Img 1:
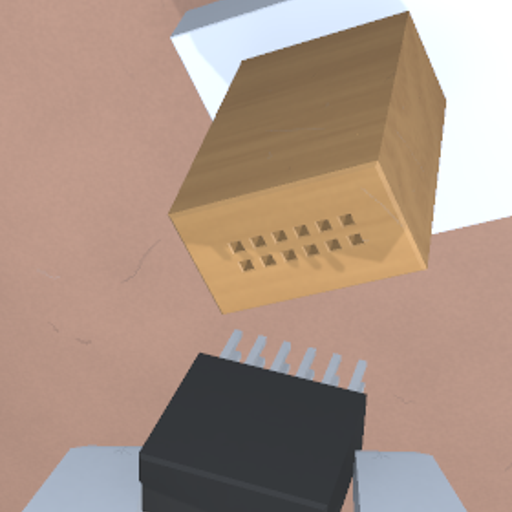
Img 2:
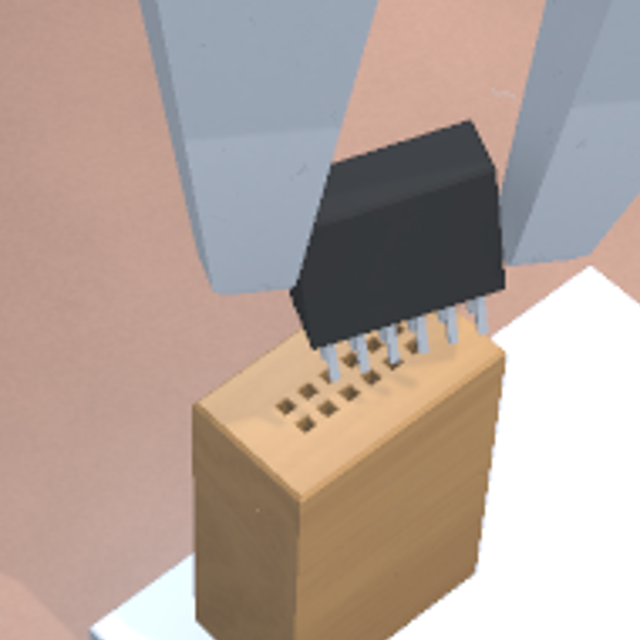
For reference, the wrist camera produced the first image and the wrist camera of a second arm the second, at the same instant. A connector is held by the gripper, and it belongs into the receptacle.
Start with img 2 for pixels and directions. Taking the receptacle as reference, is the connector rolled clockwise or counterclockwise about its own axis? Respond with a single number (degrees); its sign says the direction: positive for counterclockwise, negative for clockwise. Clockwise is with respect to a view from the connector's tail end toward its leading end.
-25
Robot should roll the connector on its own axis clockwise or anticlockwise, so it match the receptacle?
anticlockwise
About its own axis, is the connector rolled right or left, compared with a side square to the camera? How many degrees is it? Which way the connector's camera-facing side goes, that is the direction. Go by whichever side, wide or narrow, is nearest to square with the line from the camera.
12 degrees right
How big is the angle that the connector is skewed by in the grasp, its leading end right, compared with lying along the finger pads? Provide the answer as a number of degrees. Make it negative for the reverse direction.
17
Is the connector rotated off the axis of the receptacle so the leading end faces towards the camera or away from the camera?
towards
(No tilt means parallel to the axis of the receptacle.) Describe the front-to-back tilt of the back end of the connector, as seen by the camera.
Leaning away from the camera
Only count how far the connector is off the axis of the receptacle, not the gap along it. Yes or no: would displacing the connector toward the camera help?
No
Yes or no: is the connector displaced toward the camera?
Yes
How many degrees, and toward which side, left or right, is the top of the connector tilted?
8 degrees, left
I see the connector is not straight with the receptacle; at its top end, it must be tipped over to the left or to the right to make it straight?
It must be tipped to the right.
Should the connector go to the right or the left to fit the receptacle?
It should go to the left.
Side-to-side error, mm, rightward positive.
4.3 mm
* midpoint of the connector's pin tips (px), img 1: (298, 358)
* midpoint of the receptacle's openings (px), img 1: (295, 244)
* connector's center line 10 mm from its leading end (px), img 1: (265, 430)
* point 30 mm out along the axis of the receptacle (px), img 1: (223, 487)
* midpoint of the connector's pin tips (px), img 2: (403, 343)
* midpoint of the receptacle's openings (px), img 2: (350, 376)
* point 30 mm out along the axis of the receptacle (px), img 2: (366, 131)
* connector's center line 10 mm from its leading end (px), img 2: (393, 258)
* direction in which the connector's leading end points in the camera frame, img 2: [0.19, 0.53, 0.83]
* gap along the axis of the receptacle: 10.1 mm
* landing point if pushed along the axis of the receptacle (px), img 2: (397, 418)
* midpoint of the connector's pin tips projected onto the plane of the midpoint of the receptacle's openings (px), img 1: (316, 288)
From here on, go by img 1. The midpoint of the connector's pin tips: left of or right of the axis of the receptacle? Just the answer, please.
right
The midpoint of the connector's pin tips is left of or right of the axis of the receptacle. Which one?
right
